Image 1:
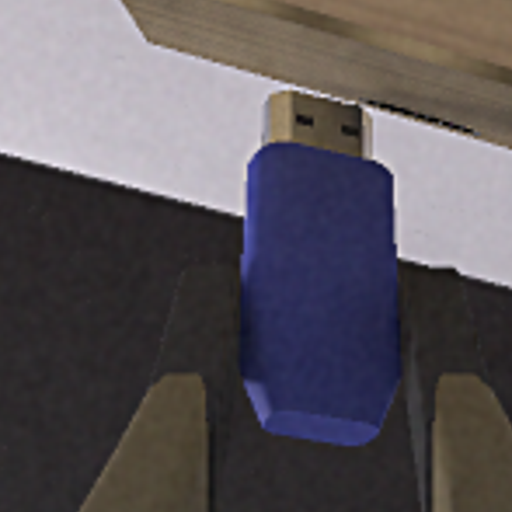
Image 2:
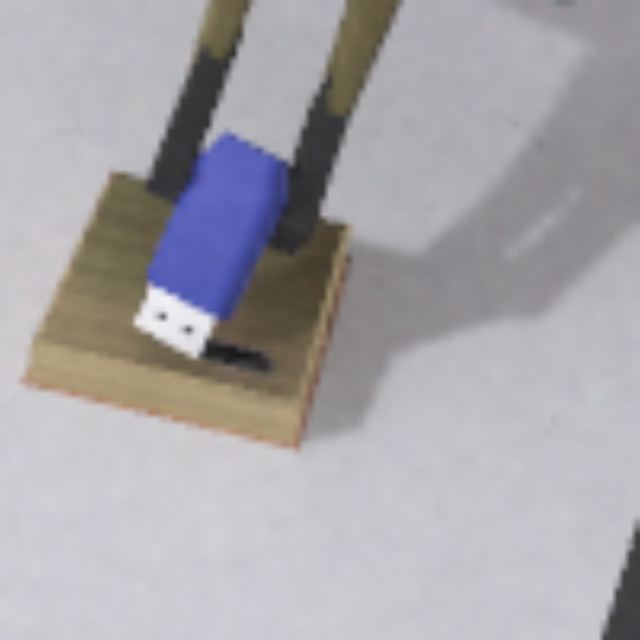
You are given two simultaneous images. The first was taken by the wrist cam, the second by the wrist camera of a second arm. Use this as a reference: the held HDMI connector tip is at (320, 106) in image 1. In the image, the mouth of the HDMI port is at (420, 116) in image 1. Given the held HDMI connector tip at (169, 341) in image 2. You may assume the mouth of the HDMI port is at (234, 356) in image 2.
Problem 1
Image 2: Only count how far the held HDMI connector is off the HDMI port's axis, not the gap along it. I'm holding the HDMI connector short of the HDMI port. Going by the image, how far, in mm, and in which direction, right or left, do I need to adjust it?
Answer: 12.7 mm, right
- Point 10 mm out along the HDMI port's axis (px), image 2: (240, 317)
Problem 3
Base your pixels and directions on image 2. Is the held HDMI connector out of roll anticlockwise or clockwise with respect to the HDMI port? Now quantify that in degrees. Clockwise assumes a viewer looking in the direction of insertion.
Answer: Unclear from this view: somewhere between 22° clockwise and 8° anticlockwise. I'd look again from closer, or from another side.
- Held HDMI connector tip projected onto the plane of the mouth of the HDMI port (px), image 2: (168, 349)
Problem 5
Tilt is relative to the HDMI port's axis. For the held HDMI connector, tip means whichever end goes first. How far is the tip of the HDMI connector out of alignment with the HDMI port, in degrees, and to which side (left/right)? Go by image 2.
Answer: 16 degrees, left
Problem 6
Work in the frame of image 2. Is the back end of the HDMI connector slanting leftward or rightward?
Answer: It slants rightward.
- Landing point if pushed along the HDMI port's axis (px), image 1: (324, 90)
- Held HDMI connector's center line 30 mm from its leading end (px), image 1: (320, 336)
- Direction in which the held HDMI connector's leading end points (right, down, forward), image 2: [-0.40, 0.85, 0.34]
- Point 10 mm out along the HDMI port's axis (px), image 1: (401, 196)
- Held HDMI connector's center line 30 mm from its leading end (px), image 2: (234, 196)
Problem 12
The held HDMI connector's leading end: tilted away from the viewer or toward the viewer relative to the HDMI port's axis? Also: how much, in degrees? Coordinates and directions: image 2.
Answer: Toward, 29°
